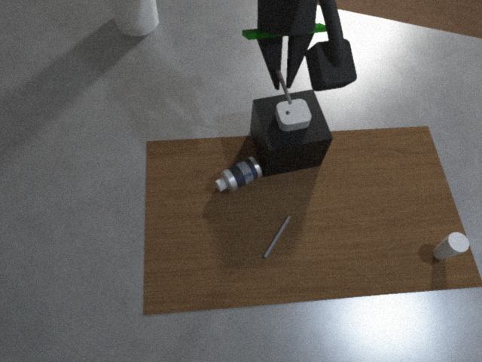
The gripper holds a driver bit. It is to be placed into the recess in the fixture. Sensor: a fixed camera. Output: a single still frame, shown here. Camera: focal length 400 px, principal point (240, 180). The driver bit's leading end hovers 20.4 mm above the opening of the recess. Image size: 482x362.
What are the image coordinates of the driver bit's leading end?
(290, 102)
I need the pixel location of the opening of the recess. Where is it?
(287, 112)
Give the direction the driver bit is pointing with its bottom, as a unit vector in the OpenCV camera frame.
[0.31, 0.36, 0.88]
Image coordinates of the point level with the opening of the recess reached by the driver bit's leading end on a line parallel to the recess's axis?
(288, 112)
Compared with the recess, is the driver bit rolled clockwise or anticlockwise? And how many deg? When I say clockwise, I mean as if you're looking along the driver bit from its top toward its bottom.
Hard to tell from this view: probably between 53 degrees clockwise and 14 degrees anticlockwise. A closer look or another angle would help.
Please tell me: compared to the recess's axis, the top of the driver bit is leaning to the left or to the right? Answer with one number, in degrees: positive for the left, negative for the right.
19
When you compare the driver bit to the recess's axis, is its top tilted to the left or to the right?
left
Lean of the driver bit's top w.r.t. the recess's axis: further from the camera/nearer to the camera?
nearer
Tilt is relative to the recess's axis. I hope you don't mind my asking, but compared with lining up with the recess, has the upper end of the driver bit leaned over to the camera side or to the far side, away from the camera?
Camera side
